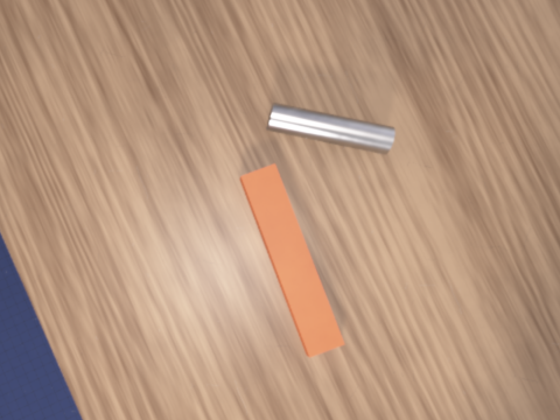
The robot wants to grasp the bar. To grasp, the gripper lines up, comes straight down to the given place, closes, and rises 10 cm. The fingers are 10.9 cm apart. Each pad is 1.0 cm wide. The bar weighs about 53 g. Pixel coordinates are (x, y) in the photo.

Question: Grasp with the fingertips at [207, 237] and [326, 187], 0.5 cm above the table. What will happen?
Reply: It's held firmly, and lifts cleanly.
